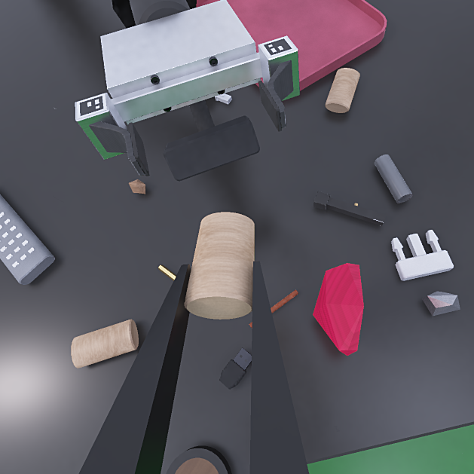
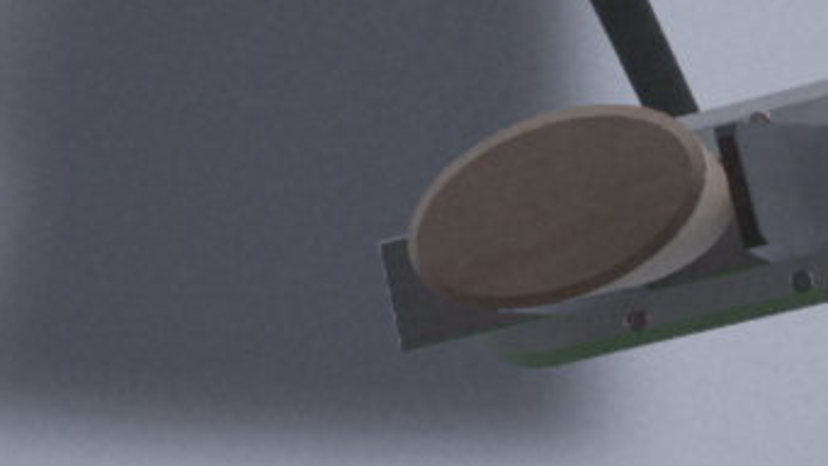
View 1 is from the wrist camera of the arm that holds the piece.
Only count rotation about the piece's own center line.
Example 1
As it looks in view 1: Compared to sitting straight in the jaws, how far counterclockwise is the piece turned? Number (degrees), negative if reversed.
-6
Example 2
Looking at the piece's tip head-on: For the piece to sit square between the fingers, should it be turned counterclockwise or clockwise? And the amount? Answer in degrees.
clockwise, 6°
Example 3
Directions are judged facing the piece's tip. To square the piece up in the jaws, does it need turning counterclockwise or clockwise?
clockwise
